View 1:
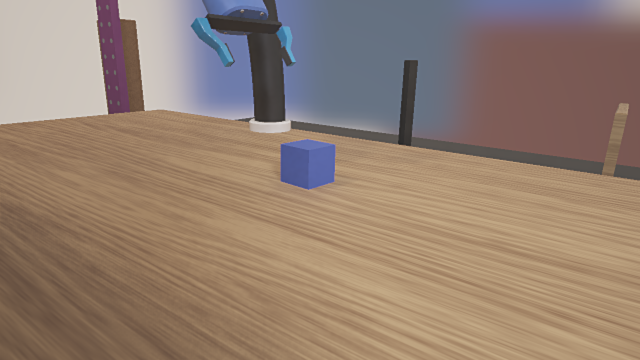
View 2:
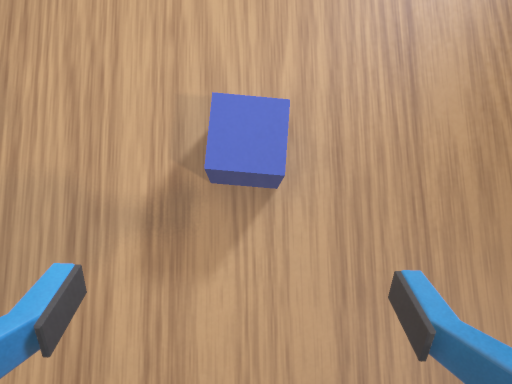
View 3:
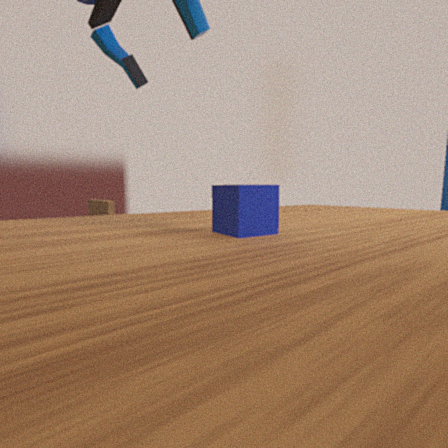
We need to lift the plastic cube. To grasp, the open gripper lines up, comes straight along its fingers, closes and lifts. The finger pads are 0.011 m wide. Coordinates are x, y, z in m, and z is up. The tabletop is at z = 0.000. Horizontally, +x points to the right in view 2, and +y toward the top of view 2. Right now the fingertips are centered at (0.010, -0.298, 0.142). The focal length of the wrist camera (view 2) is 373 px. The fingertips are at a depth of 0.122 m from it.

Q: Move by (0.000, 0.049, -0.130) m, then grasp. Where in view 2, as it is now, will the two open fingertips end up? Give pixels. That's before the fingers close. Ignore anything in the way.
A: (168, 191) and (312, 195)

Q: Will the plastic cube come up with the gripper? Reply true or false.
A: false

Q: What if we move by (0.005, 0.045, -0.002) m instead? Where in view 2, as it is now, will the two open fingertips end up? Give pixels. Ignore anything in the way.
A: (110, 144) and (395, 153)

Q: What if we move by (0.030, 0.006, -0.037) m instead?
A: (193, 258) and (424, 263)
